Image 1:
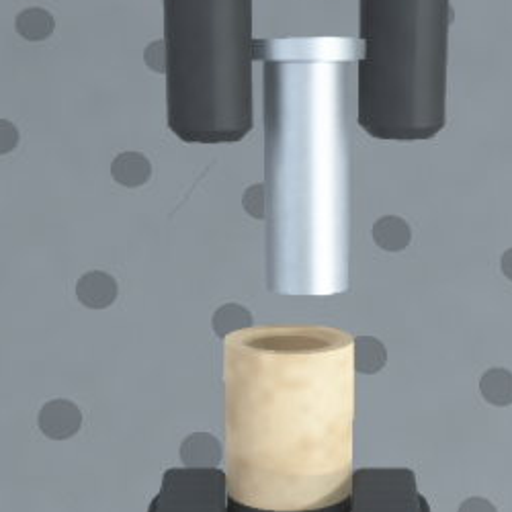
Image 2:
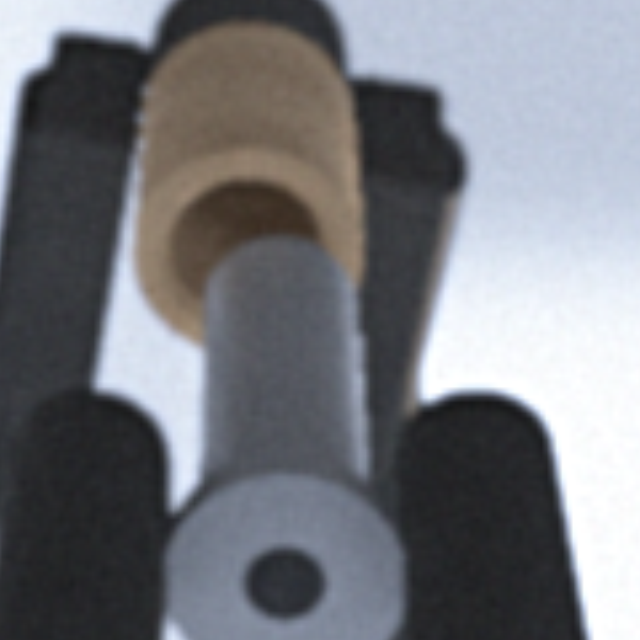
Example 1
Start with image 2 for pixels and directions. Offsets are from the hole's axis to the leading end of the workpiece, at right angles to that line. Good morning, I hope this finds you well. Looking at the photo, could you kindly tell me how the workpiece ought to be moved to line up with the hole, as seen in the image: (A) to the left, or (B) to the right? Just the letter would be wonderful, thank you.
A
